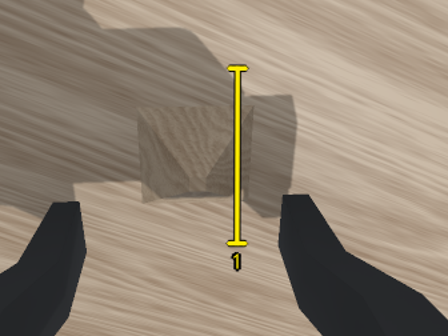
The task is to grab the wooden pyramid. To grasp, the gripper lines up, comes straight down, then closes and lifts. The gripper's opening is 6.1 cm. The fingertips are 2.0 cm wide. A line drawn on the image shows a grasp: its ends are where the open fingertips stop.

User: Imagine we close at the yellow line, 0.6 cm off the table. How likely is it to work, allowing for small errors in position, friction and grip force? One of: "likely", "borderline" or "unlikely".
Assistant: unlikely
